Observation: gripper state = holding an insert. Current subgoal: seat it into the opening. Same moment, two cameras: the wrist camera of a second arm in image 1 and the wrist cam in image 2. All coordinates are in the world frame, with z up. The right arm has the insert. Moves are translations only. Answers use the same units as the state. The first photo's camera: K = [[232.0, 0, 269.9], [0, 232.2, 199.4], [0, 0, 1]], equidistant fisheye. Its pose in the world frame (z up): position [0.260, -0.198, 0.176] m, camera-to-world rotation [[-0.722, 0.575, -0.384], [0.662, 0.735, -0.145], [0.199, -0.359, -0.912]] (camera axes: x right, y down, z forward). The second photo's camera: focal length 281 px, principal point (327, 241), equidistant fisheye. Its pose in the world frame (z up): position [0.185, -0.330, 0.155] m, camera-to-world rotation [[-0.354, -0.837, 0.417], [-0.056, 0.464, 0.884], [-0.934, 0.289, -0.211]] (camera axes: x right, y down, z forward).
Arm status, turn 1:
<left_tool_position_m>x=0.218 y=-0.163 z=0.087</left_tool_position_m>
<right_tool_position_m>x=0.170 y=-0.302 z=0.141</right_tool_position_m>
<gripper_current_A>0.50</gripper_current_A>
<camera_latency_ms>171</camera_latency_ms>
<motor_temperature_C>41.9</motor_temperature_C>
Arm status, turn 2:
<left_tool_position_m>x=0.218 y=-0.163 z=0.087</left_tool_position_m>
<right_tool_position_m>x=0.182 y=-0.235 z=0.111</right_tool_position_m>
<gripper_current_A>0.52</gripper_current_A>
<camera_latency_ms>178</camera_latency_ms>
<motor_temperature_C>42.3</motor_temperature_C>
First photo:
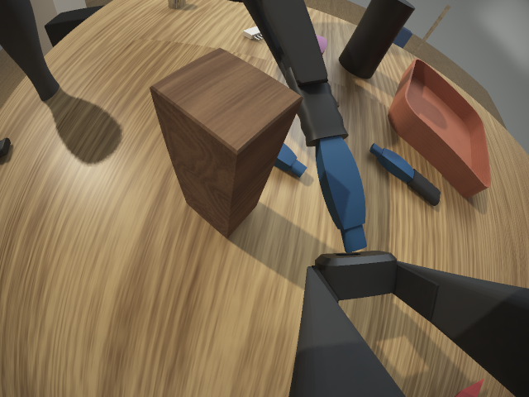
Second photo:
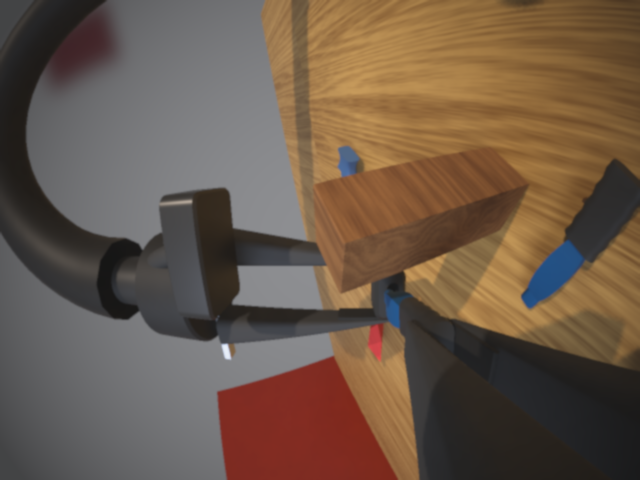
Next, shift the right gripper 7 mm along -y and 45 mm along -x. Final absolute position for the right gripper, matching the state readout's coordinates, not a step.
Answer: x=0.137 y=-0.242 z=0.111
